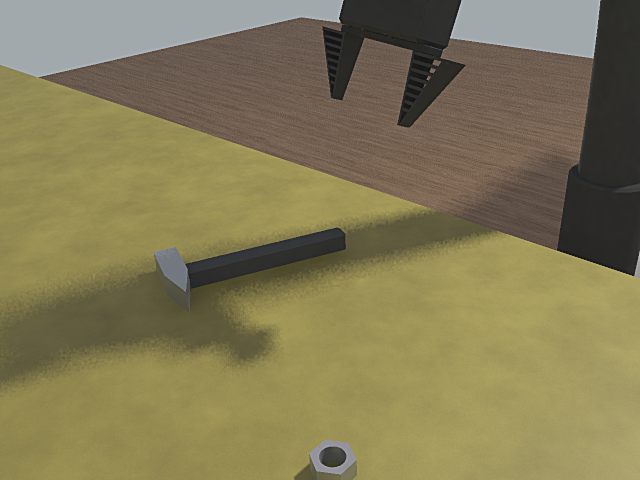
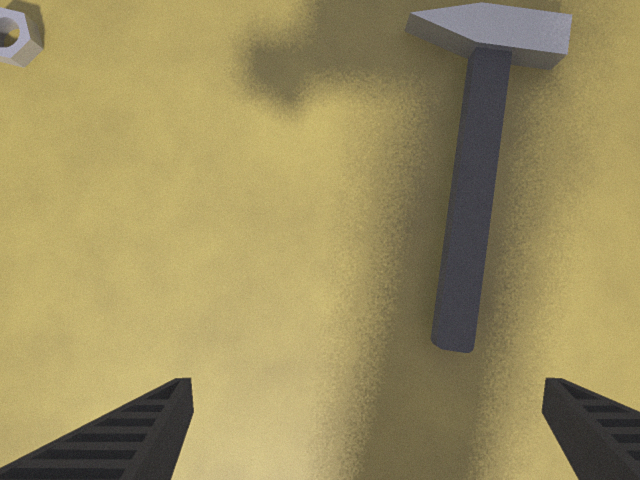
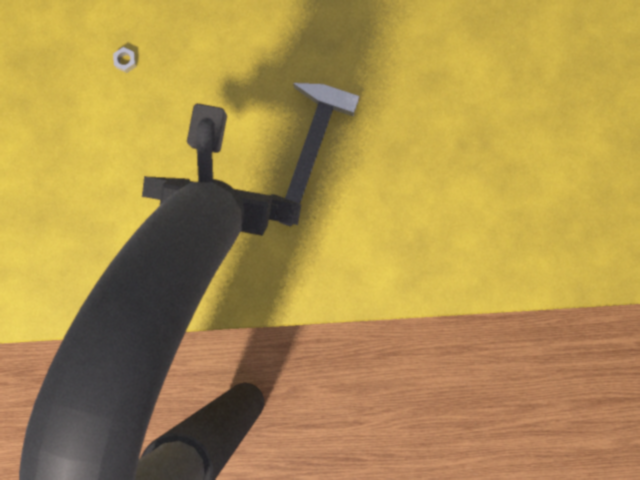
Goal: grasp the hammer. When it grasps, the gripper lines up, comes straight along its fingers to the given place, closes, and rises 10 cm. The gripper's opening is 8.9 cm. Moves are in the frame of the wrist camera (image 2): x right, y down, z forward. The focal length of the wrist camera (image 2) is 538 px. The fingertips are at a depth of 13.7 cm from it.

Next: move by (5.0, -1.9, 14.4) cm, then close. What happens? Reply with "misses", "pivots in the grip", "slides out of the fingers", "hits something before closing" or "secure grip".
pivots in the grip

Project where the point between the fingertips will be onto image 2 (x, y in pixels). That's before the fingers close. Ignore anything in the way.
(438, 278)

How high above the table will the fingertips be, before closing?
1.0 cm
